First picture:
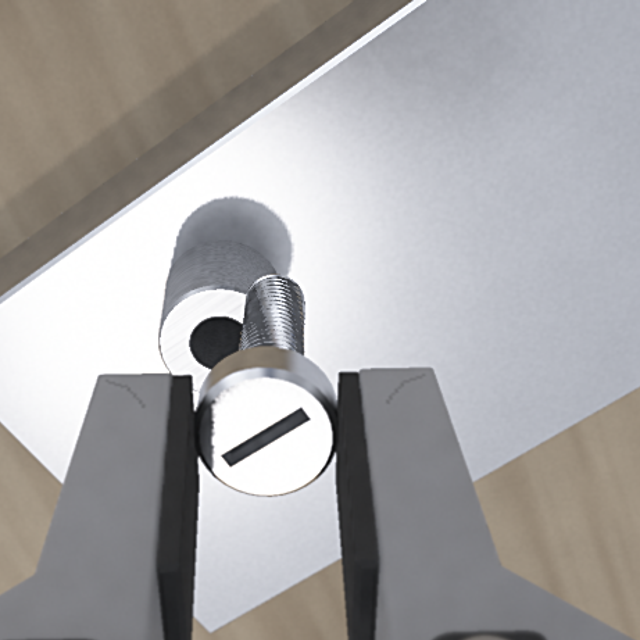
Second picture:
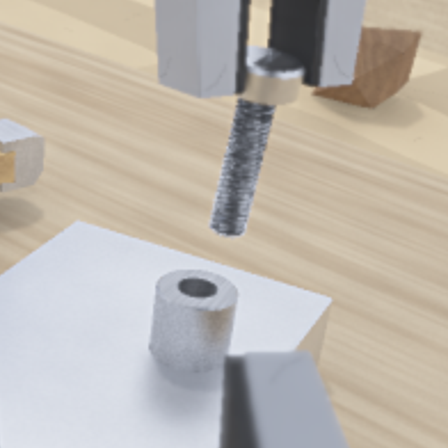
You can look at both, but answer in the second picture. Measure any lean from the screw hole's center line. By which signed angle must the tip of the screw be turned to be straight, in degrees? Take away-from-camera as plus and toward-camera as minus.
-2°
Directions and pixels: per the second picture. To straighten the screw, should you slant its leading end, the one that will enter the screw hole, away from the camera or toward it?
toward
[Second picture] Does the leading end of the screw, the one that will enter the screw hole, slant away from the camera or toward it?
away
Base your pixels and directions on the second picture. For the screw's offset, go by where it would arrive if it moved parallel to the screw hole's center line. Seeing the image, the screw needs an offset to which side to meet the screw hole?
The left
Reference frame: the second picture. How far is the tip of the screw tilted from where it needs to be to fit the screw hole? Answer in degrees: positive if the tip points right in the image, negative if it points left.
-4°
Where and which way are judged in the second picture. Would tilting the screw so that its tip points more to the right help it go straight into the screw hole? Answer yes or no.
yes
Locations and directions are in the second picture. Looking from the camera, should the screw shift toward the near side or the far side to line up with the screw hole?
Far side
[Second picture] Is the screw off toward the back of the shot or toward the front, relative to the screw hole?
Toward the front
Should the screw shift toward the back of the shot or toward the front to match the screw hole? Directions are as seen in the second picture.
Toward the back
